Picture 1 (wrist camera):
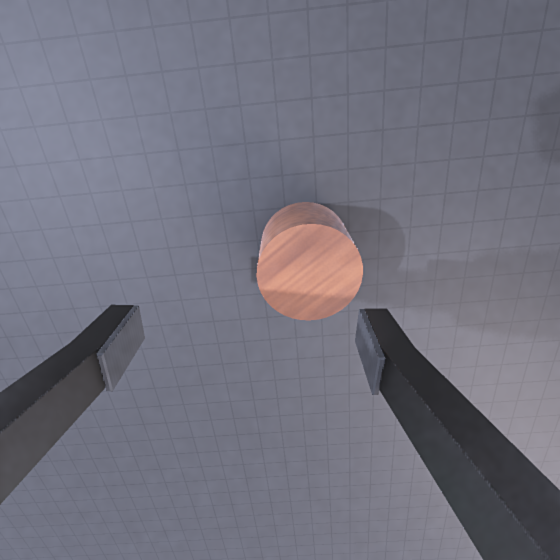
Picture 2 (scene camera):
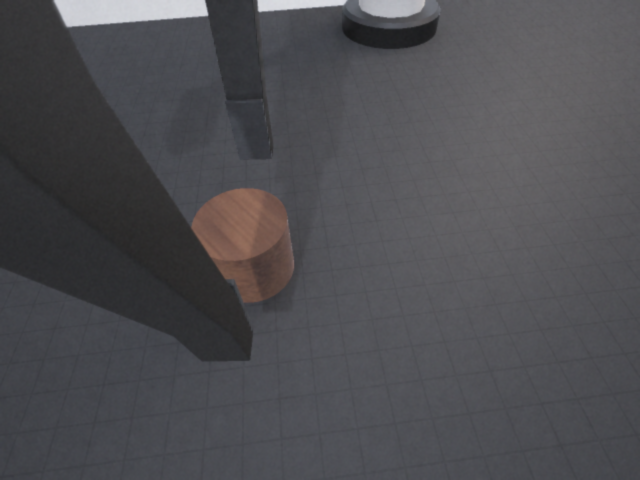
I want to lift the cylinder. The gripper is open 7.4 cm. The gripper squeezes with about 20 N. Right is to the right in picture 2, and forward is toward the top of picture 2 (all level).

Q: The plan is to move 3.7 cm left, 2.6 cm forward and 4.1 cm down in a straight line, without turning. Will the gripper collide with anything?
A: No
